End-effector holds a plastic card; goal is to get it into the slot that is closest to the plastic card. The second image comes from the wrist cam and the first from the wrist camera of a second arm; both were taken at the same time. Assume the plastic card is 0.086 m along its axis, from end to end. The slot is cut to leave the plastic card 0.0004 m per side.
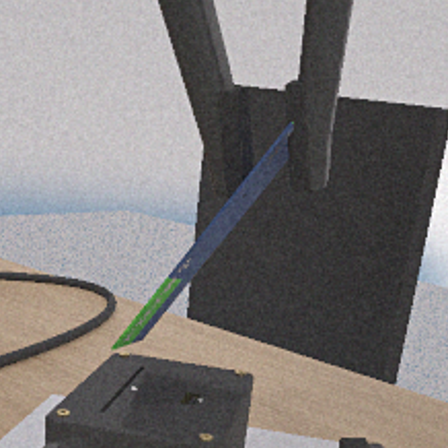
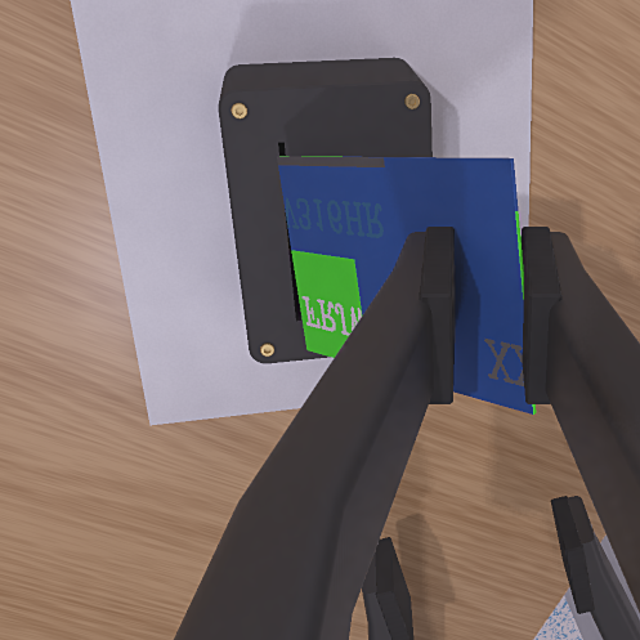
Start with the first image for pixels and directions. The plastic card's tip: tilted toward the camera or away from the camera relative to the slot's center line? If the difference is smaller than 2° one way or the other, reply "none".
Toward
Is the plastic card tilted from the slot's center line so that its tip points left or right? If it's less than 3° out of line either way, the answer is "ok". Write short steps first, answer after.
Tip at x=127, y=344
50 mm back along its center line: x=220, y=227
If it were straight, that would be at x=138, y=192
The difference has a component of 86.0 px right
At about 3.05 px/mm, that's 86.0 / 3.05 = 28.2 mm
Its rear end leans asin(28.2 / 50) = 34° that way, so its tip points left
Answer: Left
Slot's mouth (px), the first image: x=123, y=387
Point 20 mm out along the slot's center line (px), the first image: x=127, y=332
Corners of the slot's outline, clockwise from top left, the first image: x=140, y=366, x=144, y=367, x=104, y=412, x=99, y=411
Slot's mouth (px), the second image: x=290, y=235
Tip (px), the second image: x=293, y=255
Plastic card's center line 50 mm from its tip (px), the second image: x=411, y=273
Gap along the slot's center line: 15.8 mm
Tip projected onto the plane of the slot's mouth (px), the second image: x=291, y=235
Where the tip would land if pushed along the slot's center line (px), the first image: x=124, y=387
